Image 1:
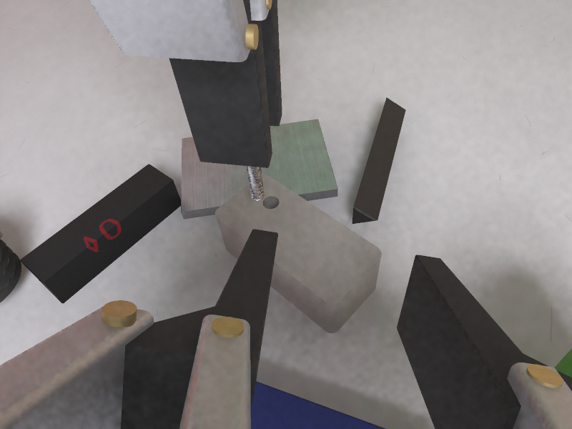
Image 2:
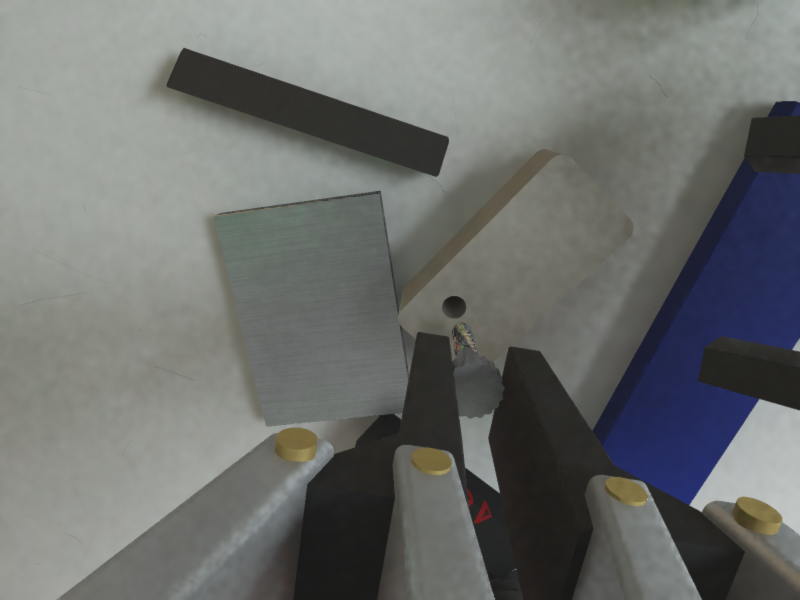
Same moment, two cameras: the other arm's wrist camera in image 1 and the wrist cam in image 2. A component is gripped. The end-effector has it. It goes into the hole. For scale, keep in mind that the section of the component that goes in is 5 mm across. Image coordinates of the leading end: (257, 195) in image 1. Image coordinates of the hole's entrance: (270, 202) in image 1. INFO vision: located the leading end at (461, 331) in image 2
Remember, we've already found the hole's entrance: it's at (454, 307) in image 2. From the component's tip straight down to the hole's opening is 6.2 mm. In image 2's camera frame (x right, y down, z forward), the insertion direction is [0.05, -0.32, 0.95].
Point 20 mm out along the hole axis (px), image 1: (265, 165)
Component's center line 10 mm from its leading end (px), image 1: (255, 177)
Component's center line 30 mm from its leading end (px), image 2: (471, 381)
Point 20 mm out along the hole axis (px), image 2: (457, 336)
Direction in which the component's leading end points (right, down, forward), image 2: [0.03, -0.29, 0.96]
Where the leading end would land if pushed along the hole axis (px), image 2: (460, 322)
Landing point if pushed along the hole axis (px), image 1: (259, 206)
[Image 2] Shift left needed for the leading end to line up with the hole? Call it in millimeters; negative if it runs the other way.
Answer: 1.2
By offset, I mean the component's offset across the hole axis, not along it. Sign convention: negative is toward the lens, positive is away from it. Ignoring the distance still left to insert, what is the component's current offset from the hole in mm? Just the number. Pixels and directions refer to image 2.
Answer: 4.5
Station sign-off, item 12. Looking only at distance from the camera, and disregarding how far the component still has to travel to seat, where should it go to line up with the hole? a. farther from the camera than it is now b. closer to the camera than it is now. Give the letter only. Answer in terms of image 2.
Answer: b
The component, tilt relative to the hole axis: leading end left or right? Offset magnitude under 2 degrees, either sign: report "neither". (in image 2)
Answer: neither
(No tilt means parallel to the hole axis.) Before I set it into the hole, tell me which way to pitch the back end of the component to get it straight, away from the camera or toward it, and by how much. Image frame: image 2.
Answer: Away from the camera by 1.7°
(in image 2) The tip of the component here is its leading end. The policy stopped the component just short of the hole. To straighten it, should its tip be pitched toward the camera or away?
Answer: Its tip should be pitched toward the camera.
